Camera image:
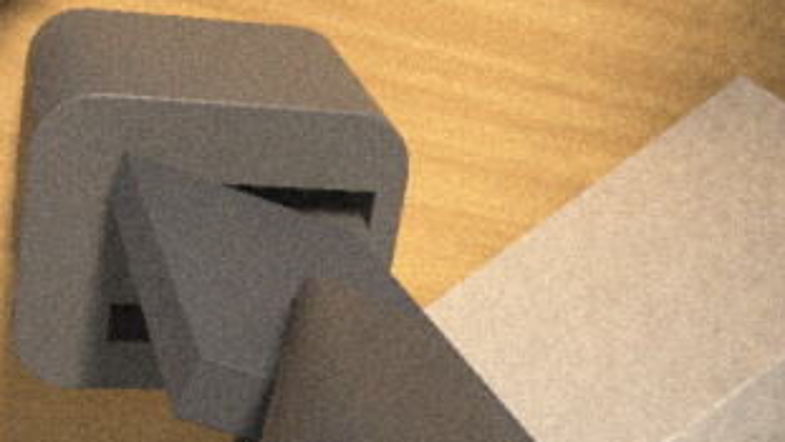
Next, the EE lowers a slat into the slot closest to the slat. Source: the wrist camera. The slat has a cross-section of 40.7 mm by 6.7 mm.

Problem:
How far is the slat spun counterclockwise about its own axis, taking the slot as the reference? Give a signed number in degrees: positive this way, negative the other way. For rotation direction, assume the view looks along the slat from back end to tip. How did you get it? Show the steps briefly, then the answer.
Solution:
Across its tip, its midline runs from (227,230) to (243,192)
Matched to the slot, that would run from (233,231) to (238,191)
So it's rolled about 17° clockwise
Answer: -17
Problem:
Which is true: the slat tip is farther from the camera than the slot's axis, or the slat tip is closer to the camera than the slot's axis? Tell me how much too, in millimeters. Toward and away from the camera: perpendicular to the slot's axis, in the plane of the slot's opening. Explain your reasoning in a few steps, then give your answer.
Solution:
Tip at (235,211), slot at (251,205)
Gap along the axis ≈ 2.2 mm
Pushed straight in, it lands at (233,205)
Its miss has a component of 6.2 px closer to the camera
Scale that way ≈ 5.58 px/mm
Offset = 6.2 / 5.58 = 1.1 mm
Answer: closer, 1.1 mm
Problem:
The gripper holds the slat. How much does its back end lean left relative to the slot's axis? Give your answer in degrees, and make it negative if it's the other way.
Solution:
-4
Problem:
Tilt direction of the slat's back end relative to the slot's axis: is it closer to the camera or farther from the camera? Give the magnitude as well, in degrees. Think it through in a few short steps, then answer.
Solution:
If it were straight, the slat would be seen about 26° from end-on
It's seen about 20° from end-on
Its back end leans 26 - 20 = 6° closer to the camera, so its tip points farther from the camera
Answer: closer, 6°
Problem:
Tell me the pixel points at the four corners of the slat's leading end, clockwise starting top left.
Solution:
(124,149), (356,232), (340,269), (107,189)
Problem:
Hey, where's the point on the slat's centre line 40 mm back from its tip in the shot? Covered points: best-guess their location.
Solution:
(288,300)
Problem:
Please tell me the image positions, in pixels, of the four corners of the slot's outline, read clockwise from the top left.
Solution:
(125,178), (376,191), (369,231), (120,220)
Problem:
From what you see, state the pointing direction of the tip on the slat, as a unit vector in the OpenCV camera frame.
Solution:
[-0.25, -0.19, 0.95]
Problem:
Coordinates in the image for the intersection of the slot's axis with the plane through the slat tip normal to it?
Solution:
(253,211)
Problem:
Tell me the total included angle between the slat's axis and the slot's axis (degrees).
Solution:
8°
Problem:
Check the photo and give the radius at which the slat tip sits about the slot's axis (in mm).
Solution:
2.8 mm
